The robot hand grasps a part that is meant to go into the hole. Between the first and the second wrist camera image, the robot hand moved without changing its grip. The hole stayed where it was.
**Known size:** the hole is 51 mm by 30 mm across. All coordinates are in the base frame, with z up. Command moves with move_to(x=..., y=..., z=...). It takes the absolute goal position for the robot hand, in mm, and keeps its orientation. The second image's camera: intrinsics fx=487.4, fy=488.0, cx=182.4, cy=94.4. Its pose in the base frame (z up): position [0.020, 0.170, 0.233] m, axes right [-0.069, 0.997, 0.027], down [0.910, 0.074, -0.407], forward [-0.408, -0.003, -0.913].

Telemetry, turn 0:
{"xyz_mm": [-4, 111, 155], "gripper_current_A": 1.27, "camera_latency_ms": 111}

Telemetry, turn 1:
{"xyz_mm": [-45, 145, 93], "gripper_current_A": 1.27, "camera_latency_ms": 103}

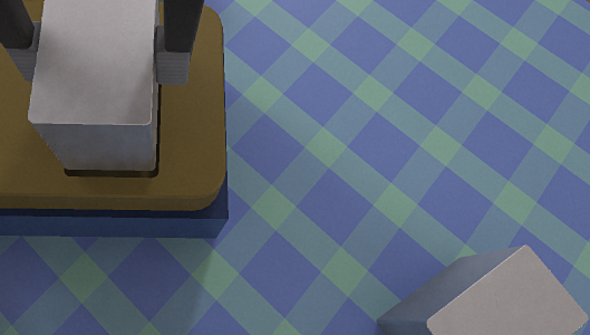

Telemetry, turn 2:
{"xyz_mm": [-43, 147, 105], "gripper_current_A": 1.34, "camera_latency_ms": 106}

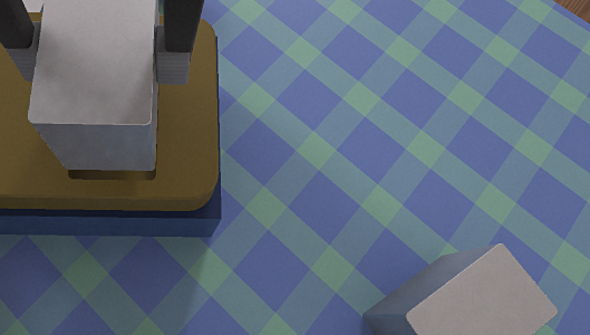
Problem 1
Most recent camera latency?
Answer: 106 ms

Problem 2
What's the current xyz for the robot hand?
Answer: [-43, 147, 105]

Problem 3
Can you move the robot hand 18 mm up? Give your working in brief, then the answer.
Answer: Now at [-43, 147, 105]
Move by [0, 0, 18]
x: -43 + 0 = -43
y: 147 + 0 = 147
z: 105 + 18 = 123
So: move_to(x=-43, y=147, z=123)
